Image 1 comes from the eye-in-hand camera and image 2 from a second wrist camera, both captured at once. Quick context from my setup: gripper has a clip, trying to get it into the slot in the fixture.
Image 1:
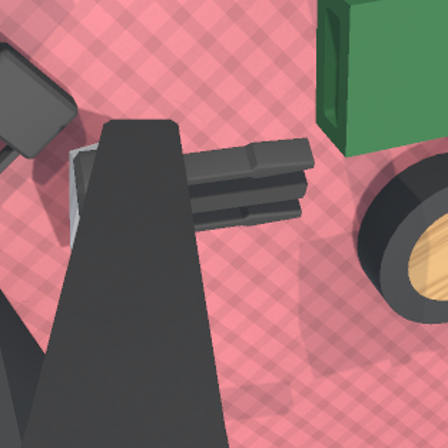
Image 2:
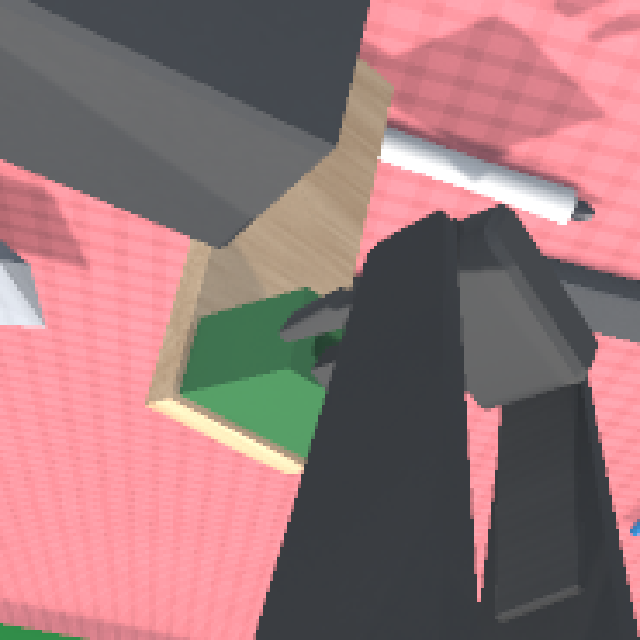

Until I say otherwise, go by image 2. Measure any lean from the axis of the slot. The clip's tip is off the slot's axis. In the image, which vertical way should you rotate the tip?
Up
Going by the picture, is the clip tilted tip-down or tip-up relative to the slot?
tip-down
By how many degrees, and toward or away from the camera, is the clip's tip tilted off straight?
4 degrees, toward the camera.
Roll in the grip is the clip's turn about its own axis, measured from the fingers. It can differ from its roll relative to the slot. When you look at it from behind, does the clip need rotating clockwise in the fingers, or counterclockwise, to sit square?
counterclockwise
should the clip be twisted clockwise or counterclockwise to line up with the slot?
counterclockwise
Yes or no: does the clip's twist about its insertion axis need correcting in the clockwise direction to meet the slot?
No
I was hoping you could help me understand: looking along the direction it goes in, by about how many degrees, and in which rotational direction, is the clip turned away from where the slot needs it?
26° clockwise
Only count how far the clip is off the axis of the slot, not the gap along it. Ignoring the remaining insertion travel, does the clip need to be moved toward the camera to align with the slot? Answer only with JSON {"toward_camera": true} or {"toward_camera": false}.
{"toward_camera": false}
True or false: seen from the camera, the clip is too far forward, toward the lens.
True
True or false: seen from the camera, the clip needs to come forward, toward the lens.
False
